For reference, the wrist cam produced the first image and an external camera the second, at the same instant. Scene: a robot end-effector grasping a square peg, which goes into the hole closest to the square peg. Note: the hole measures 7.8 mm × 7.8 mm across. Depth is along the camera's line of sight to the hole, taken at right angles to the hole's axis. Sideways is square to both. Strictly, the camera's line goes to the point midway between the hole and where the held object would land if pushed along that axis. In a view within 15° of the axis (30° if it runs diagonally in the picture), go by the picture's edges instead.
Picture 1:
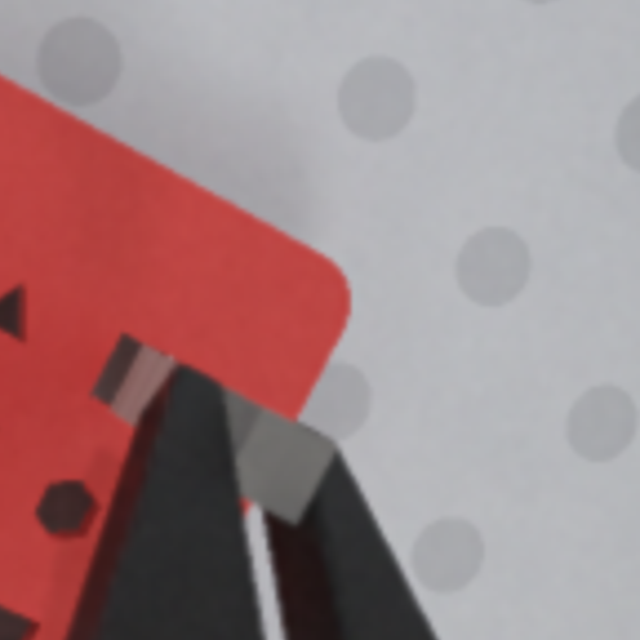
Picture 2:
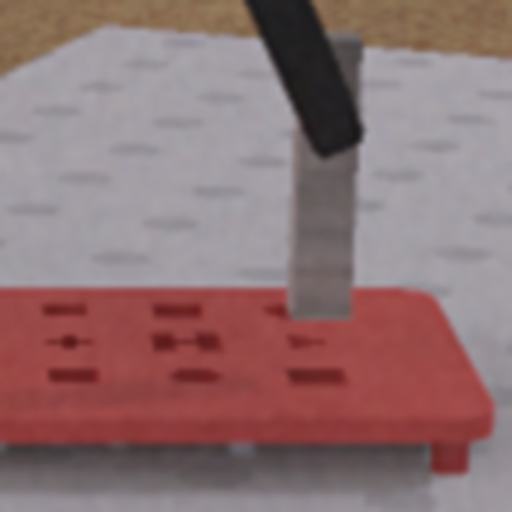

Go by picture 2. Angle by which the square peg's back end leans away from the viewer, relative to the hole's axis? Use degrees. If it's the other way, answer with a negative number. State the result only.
0
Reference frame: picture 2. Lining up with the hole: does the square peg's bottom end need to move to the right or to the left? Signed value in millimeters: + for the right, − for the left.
0.1
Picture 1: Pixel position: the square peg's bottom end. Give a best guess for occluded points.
[157, 393]
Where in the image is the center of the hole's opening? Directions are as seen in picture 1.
[135, 379]
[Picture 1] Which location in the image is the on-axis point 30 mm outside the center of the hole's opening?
[224, 432]
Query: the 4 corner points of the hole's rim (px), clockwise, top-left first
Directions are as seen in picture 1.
[122, 331], [183, 363], [149, 427], [88, 396]
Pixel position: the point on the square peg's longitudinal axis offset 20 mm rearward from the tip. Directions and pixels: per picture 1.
[219, 429]
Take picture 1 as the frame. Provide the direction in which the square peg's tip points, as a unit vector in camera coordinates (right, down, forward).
[-0.22, -0.20, 0.96]
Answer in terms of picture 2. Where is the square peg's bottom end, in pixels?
[318, 313]
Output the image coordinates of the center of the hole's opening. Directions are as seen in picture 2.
[316, 375]
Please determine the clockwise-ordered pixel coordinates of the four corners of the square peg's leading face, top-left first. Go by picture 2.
[286, 305], [344, 305], [351, 321], [292, 321]
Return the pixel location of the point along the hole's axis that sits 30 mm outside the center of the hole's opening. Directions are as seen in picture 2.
[325, 150]
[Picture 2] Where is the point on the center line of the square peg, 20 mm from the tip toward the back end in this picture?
[324, 162]
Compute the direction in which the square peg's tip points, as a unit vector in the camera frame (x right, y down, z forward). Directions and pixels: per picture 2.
[-0.01, 0.94, 0.33]
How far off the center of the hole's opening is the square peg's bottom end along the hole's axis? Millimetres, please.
8.5 mm
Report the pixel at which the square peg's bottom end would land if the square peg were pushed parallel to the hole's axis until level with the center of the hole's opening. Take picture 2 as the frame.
[316, 375]
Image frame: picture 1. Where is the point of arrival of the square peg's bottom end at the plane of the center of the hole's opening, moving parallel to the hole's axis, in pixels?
[135, 380]
